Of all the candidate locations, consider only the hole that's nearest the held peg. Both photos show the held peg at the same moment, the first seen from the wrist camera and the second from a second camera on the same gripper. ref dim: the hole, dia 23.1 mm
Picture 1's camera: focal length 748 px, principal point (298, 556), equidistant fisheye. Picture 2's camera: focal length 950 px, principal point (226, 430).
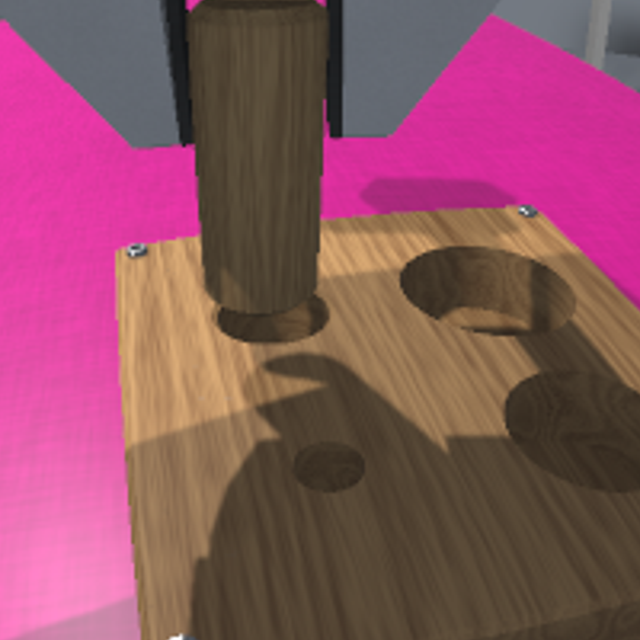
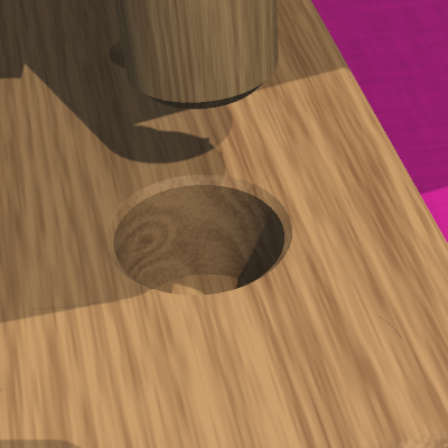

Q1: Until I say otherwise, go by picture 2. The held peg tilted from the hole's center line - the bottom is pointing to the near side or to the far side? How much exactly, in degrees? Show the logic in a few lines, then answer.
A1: If it were straight, the held peg would be seen about 60° from end-on
It's seen about 63° from end-on
Its top leans 63 - 60 = 3° to the far side, so its bottom points to the near side
Answer: near side, 3°
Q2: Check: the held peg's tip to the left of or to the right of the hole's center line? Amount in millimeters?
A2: right, 1.8 mm
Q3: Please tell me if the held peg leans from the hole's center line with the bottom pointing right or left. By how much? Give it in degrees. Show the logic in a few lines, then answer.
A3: Bottom at (203, 78)
10 mm back along its center line: (196, 2)
If it were straight, that would be at (199, 4)
The difference has a component of 3.5 px left
At about 8.02 px/mm, that's 3.5 / 8.02 = 0.4 mm
Its top leans asin(0.4 / 10) = 2° that way, so its bottom points right
Answer: right, 2°
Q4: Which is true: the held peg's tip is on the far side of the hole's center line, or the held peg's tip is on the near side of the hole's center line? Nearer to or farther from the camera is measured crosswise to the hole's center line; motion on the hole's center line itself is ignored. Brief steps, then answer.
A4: Picture 2: bottom at (203, 78), hole at (198, 231)
Picture 1: bottom at (260, 290), hole at (273, 310)
Let g be the gap along the axis, d the offset away from picture 2's camera, and s the offset to the right in picture 2
s ≈ 1.8 mm
In picture 2 it looks 19.8 mm out along the axis: 0.78 g + 0.63 d - 0.01 s = 19.8
In picture 1 it looks 3.7 mm out along the axis: 0.85 g - 0.53 d = 3.7
Solving: g = 13.5 mm, d = 14.7 mm
Answer: far side
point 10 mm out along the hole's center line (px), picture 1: (270, 267)
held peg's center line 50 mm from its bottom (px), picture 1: (257, 13)
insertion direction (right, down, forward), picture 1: [0.03, 0.63, 0.77]
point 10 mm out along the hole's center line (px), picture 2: (194, 168)
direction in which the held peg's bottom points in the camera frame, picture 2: [0.08, 0.67, 0.73]
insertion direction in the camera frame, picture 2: [0.03, 0.63, 0.77]
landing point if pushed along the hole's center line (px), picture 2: (208, 164)
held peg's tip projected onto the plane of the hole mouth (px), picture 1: (265, 351)
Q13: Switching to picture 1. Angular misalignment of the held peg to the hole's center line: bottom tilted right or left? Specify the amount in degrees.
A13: left, 2°
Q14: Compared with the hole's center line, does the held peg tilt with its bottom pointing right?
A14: no
